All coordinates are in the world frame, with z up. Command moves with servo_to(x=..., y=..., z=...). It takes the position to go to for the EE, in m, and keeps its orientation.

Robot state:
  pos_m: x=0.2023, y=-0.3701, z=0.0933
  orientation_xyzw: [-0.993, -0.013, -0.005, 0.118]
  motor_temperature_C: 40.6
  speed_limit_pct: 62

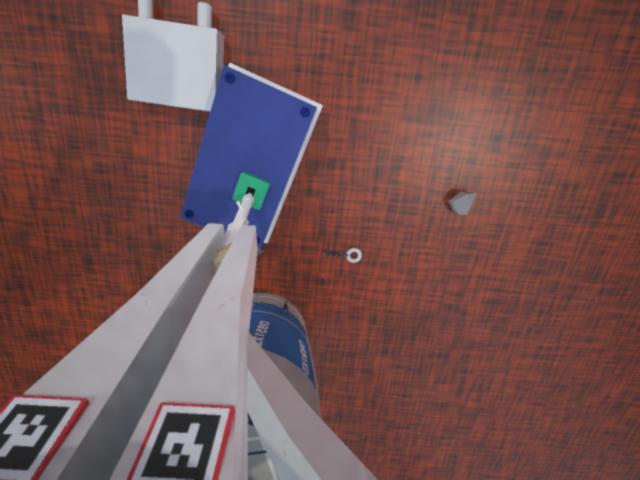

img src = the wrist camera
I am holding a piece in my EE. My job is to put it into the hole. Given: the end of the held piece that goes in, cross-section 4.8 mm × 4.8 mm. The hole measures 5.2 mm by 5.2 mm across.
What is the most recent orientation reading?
[-0.993, -0.013, -0.005, 0.118]
